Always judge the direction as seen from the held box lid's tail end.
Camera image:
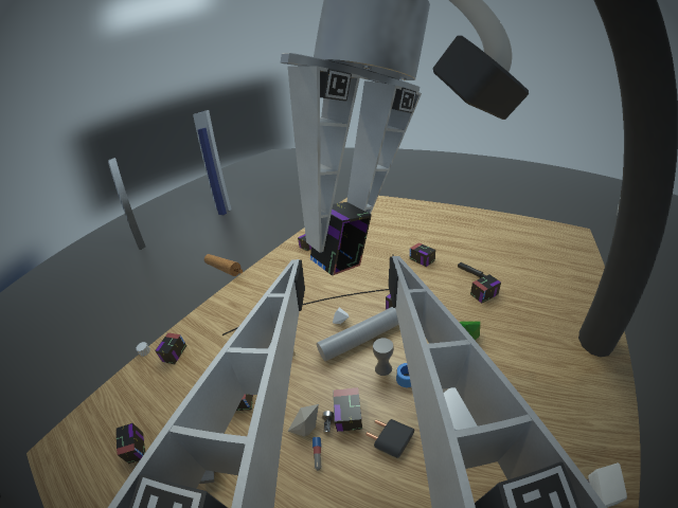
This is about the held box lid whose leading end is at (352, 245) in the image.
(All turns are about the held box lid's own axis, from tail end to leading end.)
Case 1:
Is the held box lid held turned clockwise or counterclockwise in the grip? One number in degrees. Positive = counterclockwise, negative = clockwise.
1
